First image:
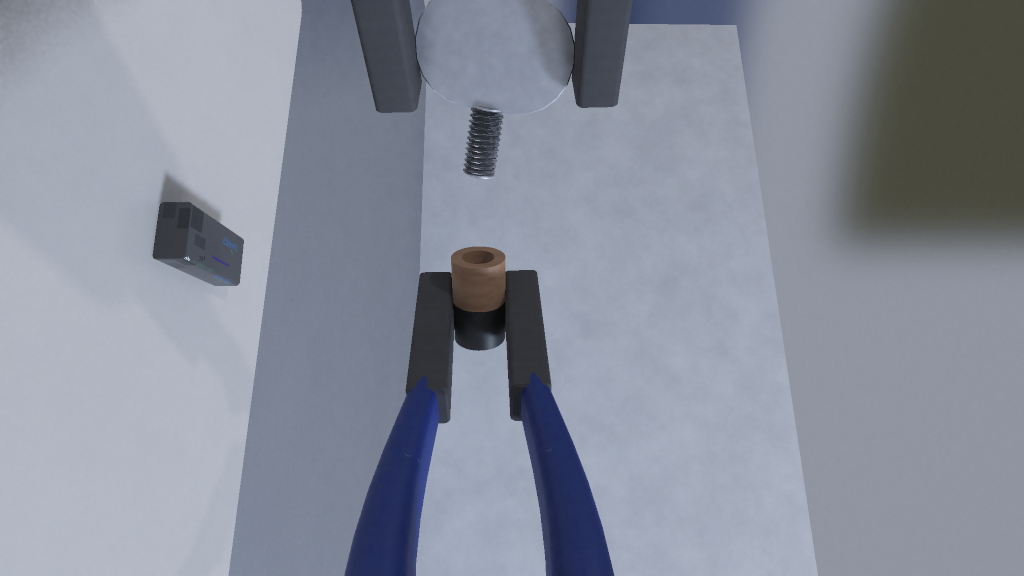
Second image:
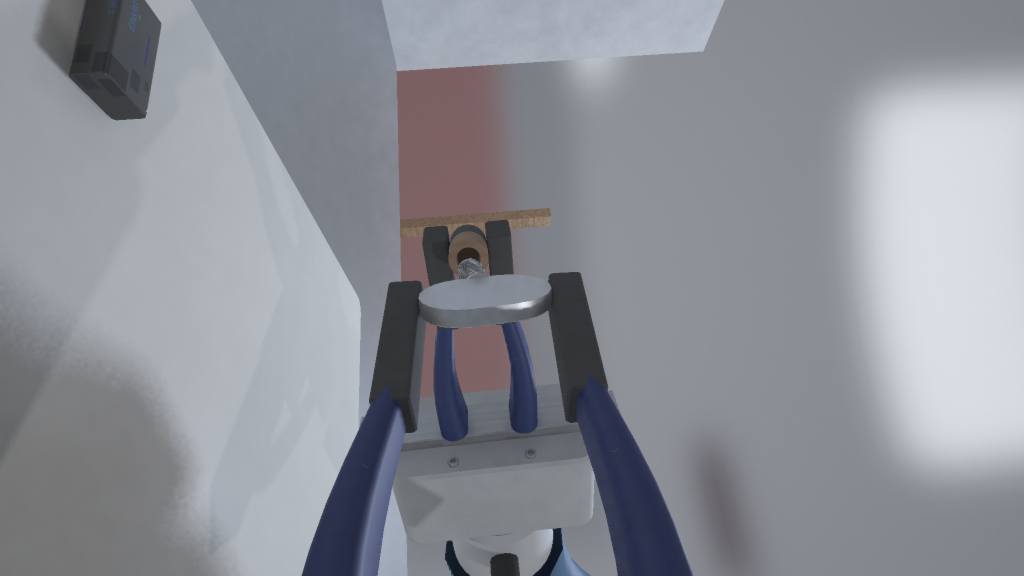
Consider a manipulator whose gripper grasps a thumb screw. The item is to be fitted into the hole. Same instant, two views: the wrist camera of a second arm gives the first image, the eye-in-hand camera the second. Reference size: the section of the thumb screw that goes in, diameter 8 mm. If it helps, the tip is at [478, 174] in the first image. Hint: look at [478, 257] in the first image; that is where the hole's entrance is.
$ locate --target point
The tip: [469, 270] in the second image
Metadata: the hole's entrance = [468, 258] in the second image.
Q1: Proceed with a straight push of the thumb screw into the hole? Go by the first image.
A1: No. Swing the thumb screw's back end 9° left, pivoting on its tip. Shift the thumb screw 0.5 mm left and 2.1 mm towards the camera. Then slide it straight in.
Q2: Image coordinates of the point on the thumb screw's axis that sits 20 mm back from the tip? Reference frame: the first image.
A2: [490, 87]
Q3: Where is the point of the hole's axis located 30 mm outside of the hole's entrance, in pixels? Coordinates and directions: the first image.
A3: [475, 137]
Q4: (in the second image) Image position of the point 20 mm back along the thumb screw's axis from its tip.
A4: [481, 290]
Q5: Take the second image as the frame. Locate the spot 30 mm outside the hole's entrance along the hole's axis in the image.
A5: [468, 286]
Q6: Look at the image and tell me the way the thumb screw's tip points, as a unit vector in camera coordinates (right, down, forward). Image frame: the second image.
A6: [-0.23, -0.31, 0.92]
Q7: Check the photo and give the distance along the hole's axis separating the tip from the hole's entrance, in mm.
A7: 20.7
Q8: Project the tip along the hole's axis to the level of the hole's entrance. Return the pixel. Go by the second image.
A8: [469, 253]
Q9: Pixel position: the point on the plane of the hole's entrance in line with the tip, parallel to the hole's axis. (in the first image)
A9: [480, 253]
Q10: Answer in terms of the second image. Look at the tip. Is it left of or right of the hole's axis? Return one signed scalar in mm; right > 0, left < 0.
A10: 0.3
